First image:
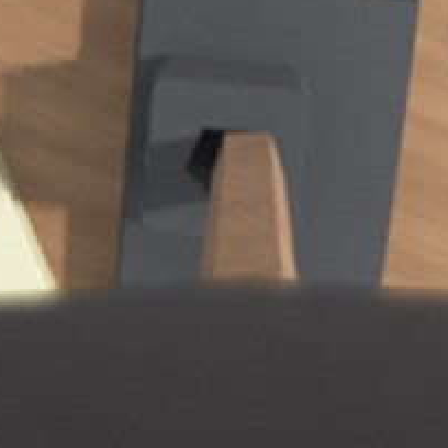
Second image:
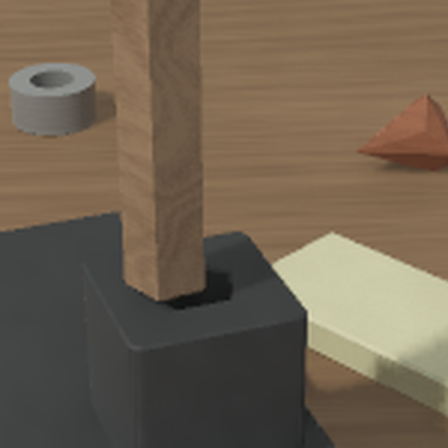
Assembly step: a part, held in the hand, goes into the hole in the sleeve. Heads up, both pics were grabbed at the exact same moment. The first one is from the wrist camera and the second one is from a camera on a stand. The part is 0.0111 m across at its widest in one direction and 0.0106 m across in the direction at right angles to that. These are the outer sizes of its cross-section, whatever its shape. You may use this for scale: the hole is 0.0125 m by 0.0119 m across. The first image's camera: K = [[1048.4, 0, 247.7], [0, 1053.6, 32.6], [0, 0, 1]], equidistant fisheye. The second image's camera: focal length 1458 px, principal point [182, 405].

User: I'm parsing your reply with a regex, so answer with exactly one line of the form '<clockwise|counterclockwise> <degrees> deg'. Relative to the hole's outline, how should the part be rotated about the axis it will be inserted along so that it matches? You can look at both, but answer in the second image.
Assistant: clockwise 6 deg
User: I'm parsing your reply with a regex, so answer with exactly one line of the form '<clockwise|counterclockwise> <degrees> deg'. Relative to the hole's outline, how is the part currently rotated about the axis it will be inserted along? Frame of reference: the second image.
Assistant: counterclockwise 6 deg
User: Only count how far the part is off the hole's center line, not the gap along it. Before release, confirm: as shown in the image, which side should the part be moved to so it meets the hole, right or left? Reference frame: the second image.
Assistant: Right
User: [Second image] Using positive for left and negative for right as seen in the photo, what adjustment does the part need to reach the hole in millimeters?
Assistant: -3.4 mm
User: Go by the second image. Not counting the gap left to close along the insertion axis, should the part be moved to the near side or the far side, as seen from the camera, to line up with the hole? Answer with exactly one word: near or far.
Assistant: far
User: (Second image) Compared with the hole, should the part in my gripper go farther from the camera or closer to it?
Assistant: It should go farther from the camera.
